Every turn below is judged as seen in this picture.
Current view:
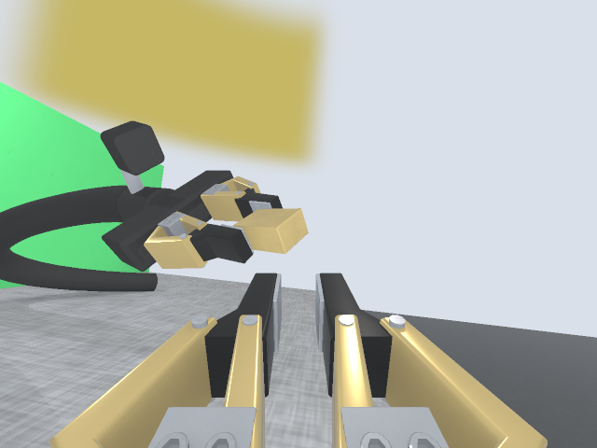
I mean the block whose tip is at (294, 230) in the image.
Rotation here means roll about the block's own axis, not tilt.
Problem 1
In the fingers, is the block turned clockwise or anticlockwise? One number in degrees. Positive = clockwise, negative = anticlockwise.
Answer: 8
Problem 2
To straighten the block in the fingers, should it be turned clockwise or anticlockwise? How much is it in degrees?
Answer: anticlockwise, 8 deg
